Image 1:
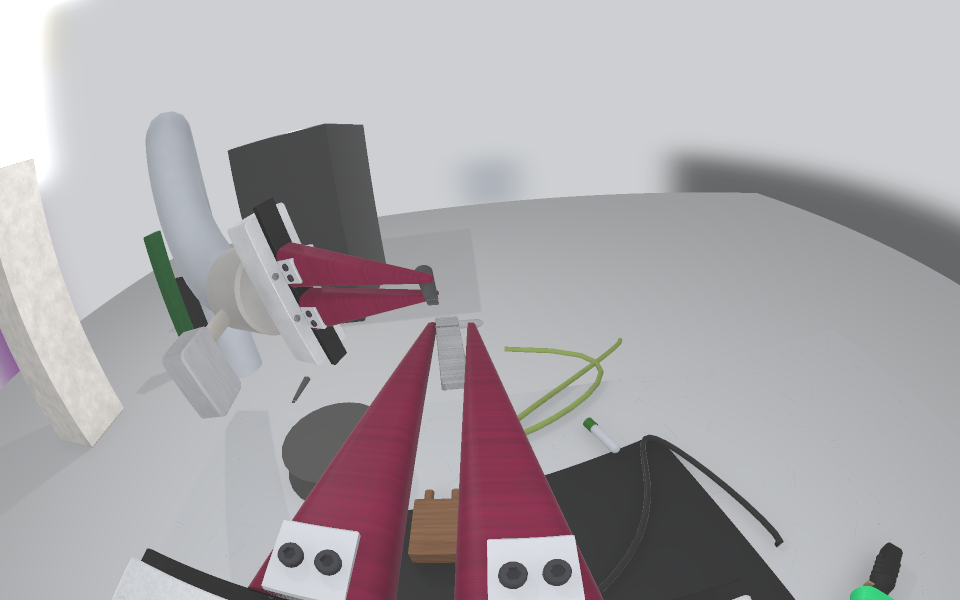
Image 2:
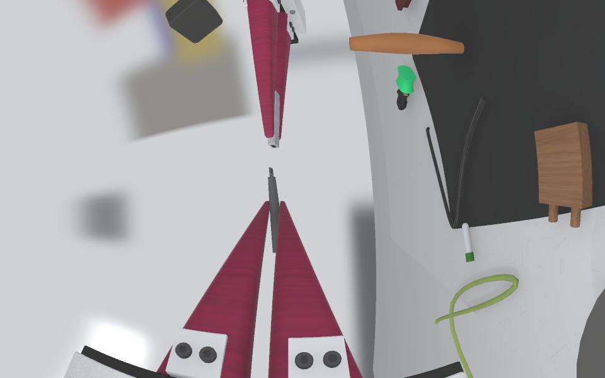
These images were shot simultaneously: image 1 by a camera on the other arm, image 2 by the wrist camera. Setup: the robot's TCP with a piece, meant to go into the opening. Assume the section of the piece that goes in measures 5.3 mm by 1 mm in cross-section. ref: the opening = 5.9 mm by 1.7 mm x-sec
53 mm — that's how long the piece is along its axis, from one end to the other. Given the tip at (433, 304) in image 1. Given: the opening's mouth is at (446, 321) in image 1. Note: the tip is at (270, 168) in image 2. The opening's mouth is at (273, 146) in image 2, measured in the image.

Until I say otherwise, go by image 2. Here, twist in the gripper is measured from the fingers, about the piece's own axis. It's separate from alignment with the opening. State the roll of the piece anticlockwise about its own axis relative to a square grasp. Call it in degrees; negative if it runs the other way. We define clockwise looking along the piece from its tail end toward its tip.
+17
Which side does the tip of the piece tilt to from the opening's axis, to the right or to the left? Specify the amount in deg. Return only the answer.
5 degrees left
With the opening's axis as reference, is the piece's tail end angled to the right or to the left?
Right
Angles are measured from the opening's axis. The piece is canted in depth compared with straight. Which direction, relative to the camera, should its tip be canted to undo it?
Toward the camera
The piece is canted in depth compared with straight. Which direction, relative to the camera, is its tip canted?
Away from the camera
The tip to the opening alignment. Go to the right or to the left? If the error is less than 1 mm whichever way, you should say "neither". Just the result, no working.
Right
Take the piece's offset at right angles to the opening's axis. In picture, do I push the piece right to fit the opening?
Yes
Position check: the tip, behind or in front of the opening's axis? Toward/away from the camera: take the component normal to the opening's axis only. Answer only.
In front
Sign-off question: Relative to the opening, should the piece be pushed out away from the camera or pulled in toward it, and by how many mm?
Out away from the camera, 4.4 mm
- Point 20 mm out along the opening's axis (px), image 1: (443, 299)
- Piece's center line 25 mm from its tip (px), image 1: (428, 286)
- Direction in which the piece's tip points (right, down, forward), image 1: [0.22, 0.34, -0.91]
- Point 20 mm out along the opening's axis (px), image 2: (273, 175)
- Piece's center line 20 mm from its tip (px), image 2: (273, 198)
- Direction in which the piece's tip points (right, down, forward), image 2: [-0.12, -0.98, 0.18]
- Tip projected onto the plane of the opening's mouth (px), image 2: (271, 144)
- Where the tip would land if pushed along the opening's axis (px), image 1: (434, 322)
